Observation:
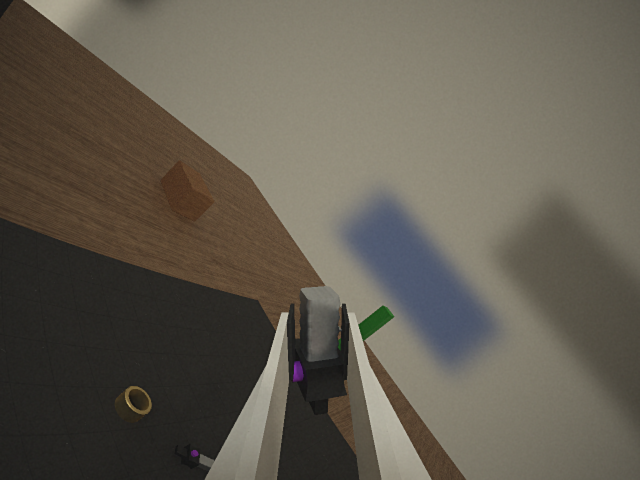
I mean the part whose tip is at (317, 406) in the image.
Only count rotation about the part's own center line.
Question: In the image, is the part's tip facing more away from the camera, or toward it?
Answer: Away
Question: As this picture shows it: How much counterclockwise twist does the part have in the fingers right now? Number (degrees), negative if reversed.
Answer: 16.2
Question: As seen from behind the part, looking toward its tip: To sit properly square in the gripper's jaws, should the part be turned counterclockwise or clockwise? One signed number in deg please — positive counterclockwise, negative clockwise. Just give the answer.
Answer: -16.2
